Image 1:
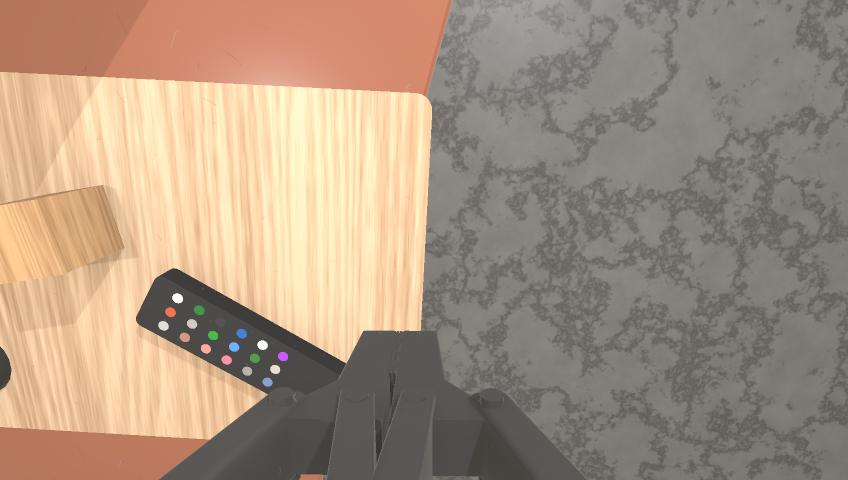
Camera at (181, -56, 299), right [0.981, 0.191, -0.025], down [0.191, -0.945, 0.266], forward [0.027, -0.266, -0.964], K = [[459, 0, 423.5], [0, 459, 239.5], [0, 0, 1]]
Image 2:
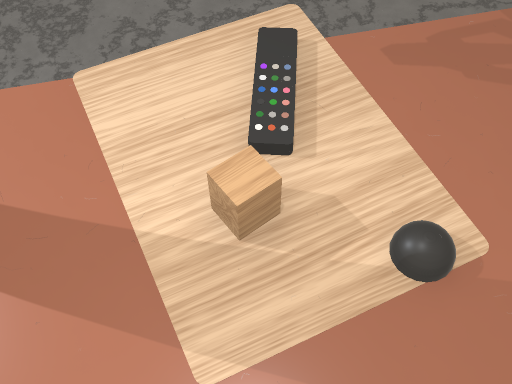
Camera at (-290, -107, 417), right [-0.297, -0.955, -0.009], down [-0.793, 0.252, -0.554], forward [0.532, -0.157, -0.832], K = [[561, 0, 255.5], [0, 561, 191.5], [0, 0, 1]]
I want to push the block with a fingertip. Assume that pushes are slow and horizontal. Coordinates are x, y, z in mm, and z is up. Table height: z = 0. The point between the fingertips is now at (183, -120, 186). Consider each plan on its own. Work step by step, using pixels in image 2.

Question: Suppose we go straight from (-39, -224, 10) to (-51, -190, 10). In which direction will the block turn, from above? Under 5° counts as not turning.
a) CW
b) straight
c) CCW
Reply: Center of mass: (245, 193)
Path: (302, 188) to (270, 209)
Looking along the push, its line passes 17 mm left of the center of mass.
Pushing on the left turns it clockwise.
Answer: a

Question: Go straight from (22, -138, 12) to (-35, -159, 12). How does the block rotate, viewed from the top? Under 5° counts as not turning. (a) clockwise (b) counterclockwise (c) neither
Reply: Center of mass: (245, 193)
Path: (190, 158) to (229, 202)
Looking along the push, its line passes 10 mm right of the center of mass.
Pushing on the right turns it counterclockwise.
Answer: b

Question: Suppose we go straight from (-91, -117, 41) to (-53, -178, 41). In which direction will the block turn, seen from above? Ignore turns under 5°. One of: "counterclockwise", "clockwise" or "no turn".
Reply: Center of mass: (245, 193)
Path: (194, 255) to (257, 194)
Looking along the push, its line passes 15 mm right of the center of mass.
Pushing on the right turns it counterclockwise.
Answer: counterclockwise
